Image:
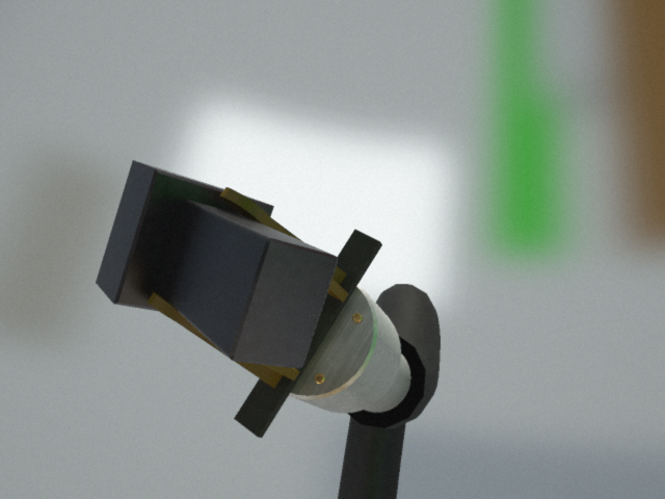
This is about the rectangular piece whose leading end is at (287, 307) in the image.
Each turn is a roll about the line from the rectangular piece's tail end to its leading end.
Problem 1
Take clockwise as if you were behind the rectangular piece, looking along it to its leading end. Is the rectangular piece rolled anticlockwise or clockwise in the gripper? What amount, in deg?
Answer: 19° clockwise
